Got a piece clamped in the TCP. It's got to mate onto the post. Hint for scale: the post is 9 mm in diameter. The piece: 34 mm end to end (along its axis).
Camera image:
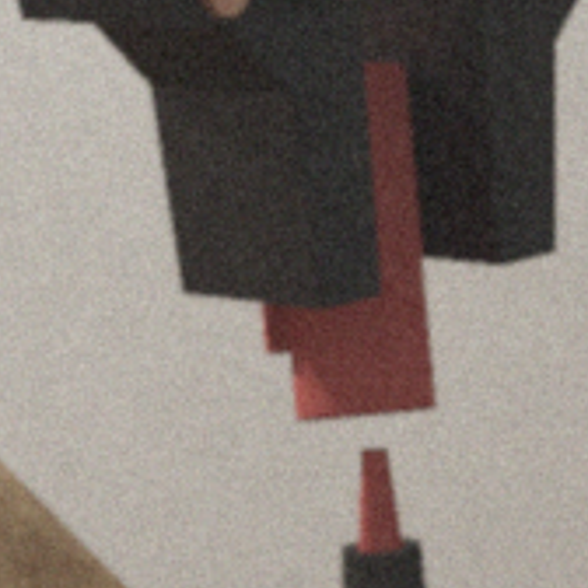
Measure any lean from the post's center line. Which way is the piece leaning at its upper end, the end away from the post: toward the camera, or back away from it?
Back away from it
